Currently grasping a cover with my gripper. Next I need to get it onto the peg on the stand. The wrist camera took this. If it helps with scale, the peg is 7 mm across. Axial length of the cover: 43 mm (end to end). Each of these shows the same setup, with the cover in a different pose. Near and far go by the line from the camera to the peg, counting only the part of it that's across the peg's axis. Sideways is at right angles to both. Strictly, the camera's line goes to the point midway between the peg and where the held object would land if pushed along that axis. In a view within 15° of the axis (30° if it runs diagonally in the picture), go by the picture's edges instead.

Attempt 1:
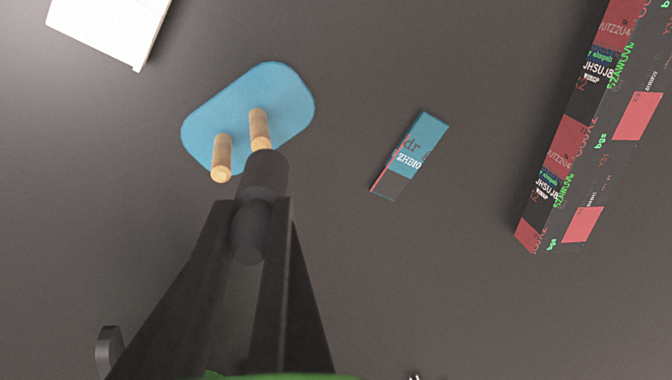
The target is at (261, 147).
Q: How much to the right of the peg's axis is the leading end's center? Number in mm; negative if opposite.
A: 1.2

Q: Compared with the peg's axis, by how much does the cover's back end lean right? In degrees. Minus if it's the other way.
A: -10
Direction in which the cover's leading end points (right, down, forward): [-0.05, -0.53, 0.85]
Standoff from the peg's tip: 11.7 mm

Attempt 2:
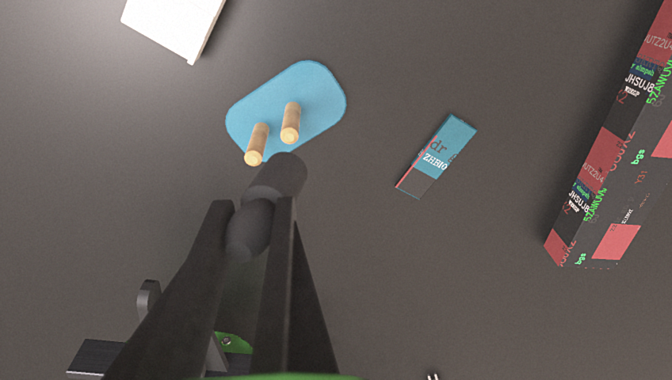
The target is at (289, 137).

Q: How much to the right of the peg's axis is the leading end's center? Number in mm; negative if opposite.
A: 0.7

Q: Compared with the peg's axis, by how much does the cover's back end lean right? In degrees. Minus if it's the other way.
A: -12
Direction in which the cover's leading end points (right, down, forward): [0.15, -0.48, 0.87]
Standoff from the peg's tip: 28.2 mm

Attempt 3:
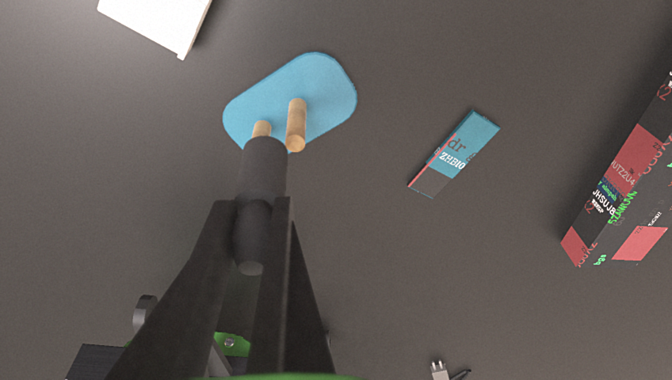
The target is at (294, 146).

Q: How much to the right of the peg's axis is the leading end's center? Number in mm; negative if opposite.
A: -9.2

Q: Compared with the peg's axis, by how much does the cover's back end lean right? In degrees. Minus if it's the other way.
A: 1
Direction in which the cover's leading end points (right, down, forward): [-0.05, -0.71, 0.70]
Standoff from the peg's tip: 10.5 mm

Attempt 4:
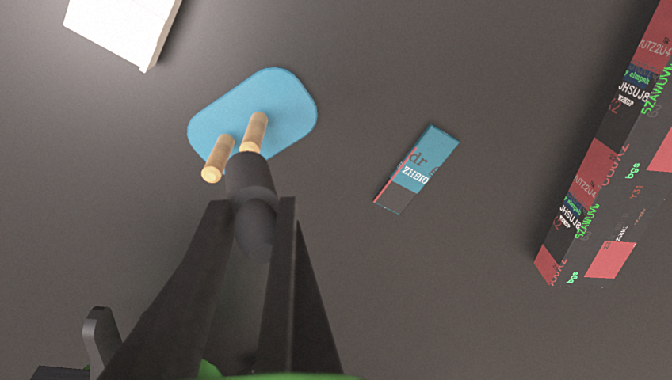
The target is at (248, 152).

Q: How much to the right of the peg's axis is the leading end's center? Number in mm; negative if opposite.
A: 1.1

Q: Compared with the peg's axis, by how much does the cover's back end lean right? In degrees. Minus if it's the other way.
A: 12
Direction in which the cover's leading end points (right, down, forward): [-0.28, -0.49, 0.83]
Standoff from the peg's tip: 13.6 mm

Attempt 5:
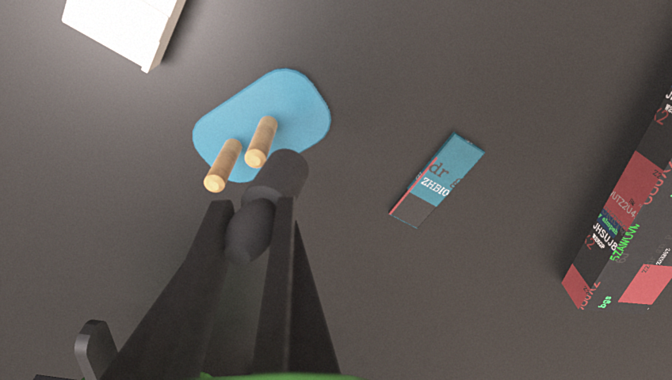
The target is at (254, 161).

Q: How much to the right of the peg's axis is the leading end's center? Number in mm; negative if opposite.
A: 11.0

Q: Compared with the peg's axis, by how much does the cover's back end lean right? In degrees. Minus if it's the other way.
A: -9
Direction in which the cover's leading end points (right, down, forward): [0.17, -0.52, 0.84]
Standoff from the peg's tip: 1.3 mm

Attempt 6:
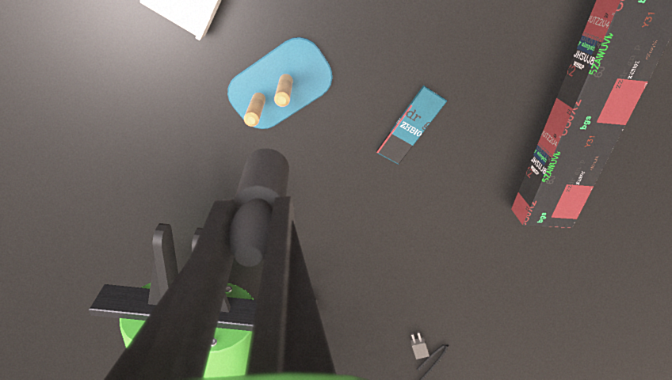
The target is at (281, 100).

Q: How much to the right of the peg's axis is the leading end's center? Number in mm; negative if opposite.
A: 0.0

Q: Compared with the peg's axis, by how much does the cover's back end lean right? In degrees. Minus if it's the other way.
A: 0
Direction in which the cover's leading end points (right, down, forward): [-0.05, -0.53, 0.85]
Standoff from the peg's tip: 63.3 mm

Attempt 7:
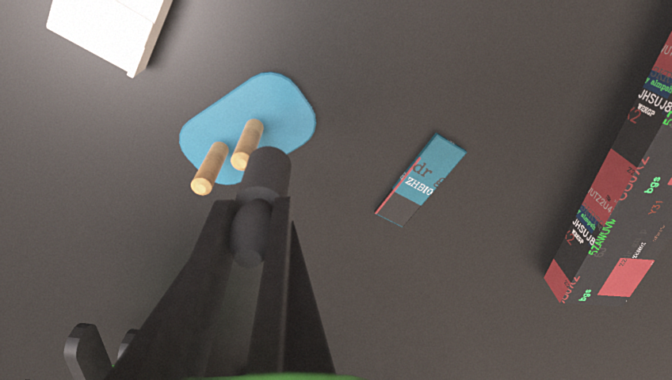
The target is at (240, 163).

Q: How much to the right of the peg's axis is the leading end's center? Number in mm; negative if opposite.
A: 9.0

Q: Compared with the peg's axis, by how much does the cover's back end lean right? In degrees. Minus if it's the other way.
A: 1
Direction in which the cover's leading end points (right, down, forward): [-0.02, -0.56, 0.83]
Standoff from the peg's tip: 3.0 mm

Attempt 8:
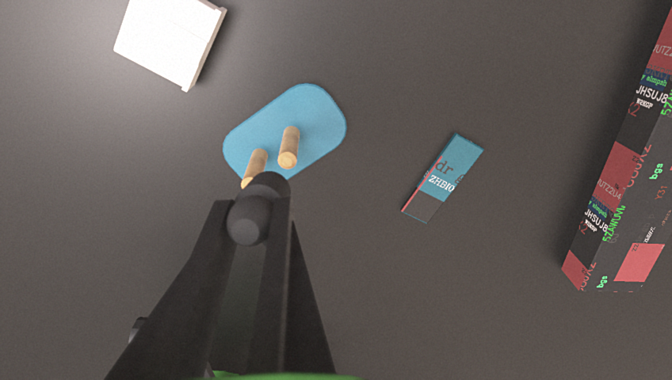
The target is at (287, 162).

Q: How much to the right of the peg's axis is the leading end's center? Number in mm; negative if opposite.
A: -4.0

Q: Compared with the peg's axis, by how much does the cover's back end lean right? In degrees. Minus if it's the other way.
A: -4
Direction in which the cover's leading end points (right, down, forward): [-0.04, -0.20, 0.98]
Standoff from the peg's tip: 18.3 mm
